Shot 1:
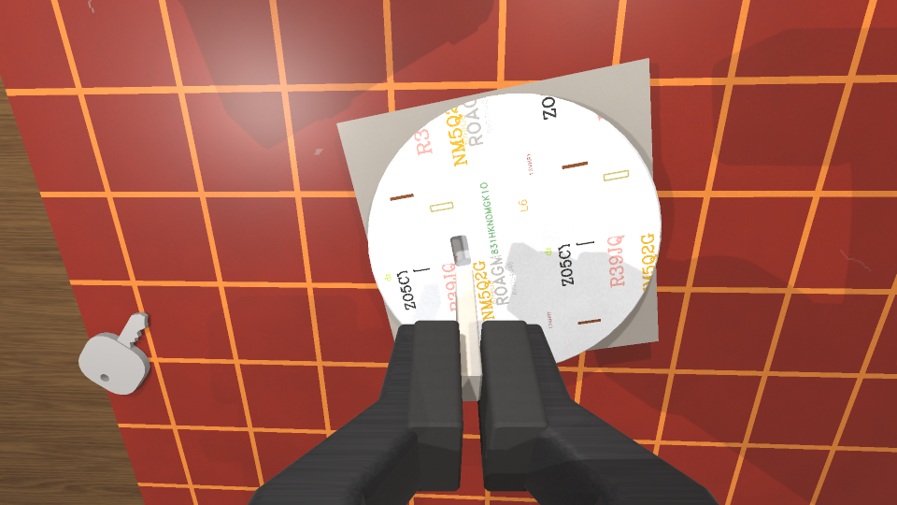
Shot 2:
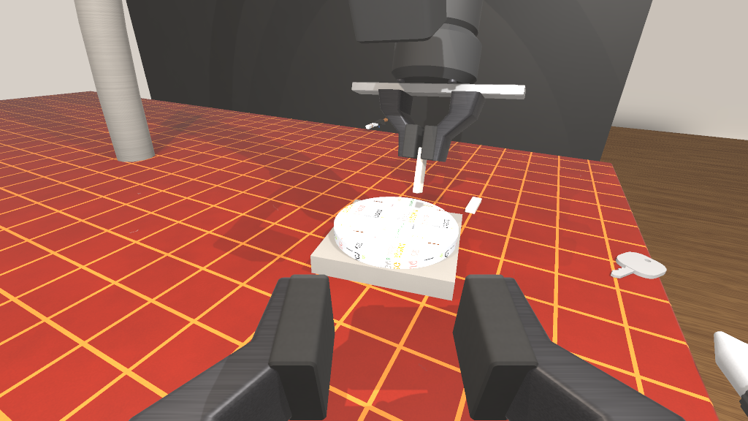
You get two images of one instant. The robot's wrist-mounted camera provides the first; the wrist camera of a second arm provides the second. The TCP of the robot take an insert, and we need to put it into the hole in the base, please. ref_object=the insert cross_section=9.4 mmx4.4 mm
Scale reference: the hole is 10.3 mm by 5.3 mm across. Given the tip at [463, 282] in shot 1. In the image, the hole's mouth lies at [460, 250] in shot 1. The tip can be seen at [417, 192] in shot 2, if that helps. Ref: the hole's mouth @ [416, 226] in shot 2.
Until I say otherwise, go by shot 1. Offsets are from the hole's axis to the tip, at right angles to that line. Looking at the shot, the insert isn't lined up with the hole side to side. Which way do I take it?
Left
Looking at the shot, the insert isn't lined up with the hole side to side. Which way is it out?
Right
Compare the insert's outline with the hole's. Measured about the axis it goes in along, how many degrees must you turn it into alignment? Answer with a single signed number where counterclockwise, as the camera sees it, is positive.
+12 degrees
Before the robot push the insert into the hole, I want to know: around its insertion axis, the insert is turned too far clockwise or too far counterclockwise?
Too far clockwise
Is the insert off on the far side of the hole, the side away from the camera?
No
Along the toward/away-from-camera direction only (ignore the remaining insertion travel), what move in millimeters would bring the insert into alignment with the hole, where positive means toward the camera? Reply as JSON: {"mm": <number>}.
{"mm": -0.9}
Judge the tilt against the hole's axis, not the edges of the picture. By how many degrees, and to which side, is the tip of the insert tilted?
3° to the left
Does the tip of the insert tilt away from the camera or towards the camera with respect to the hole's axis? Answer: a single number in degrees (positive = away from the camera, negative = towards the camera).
-18
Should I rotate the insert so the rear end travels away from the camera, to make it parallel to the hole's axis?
no
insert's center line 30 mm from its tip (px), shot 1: [470, 384]
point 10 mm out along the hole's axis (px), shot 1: [460, 262]
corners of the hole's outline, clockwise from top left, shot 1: [449, 237], [466, 234], [471, 264], [455, 266]
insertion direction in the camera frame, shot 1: [0.05, -0.32, 0.95]
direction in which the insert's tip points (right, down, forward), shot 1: [0.00, -0.60, 0.80]
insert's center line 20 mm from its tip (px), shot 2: [421, 164]
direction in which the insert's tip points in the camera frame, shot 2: [-0.12, 0.98, 0.15]
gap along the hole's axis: 26.8 mm
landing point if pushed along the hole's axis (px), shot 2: [414, 226]
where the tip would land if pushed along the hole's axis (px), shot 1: [464, 248]
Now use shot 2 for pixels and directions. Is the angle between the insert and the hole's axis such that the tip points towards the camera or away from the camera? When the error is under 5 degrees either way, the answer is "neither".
towards
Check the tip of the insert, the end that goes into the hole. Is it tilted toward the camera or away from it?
Toward the camera
